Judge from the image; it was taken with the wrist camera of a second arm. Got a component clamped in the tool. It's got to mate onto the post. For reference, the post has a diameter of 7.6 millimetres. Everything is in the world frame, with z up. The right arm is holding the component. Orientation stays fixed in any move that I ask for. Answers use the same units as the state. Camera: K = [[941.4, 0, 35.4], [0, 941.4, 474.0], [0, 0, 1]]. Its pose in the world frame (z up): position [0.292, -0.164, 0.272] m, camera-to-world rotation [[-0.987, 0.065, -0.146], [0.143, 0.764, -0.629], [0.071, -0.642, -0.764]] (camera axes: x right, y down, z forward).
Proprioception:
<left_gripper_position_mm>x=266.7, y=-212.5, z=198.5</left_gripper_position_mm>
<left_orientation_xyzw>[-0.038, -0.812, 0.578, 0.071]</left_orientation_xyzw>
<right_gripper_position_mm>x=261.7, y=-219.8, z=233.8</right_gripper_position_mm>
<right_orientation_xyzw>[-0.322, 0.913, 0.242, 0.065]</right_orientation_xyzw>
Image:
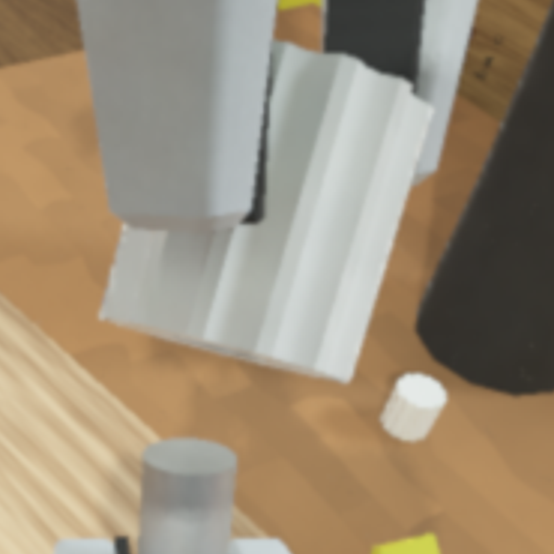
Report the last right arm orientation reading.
[-0.322, 0.913, 0.242, 0.065]
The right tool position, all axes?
x=261.7, y=-219.8, z=233.8
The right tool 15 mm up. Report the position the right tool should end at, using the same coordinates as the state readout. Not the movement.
x=261.7, y=-219.8, z=248.8
